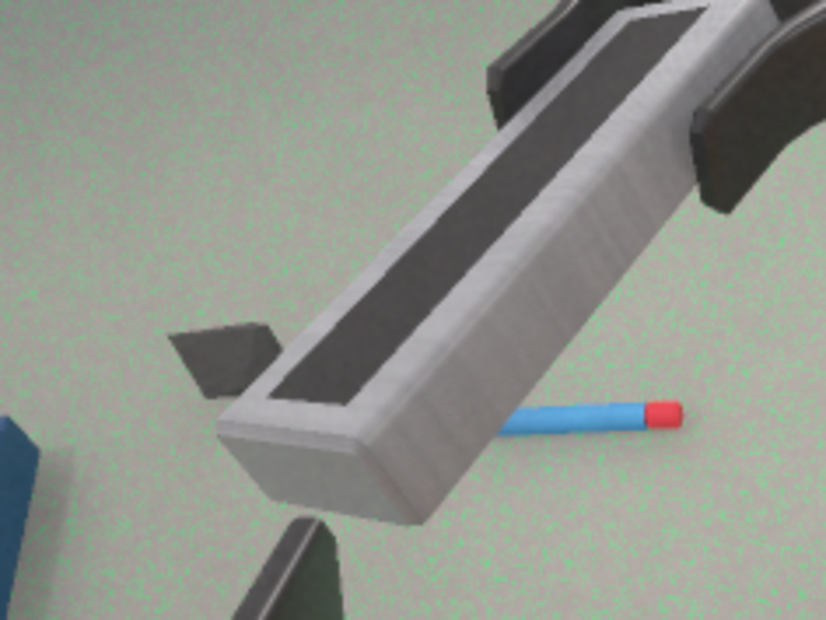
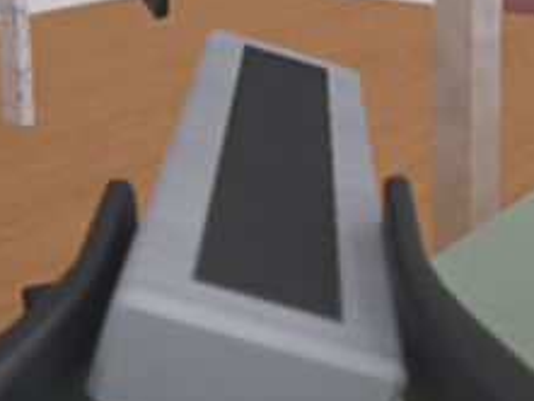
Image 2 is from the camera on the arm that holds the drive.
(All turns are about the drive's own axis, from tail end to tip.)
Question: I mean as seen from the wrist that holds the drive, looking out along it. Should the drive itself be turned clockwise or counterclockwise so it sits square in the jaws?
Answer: counterclockwise

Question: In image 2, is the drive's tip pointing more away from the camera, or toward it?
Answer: away

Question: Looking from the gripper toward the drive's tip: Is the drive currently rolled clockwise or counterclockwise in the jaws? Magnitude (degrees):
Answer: clockwise, 18°
